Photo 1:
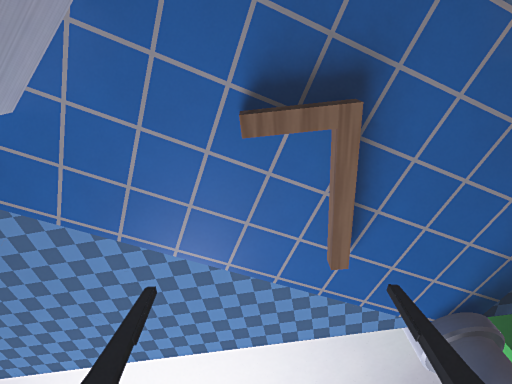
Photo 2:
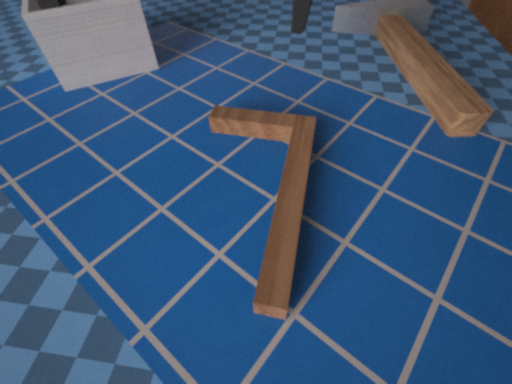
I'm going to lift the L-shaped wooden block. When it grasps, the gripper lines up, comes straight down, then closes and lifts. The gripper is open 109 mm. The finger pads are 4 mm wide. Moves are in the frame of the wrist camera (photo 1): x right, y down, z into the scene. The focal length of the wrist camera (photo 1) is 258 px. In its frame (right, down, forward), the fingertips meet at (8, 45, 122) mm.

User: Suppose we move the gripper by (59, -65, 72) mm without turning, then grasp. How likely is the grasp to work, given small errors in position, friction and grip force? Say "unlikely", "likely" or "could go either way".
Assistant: likely
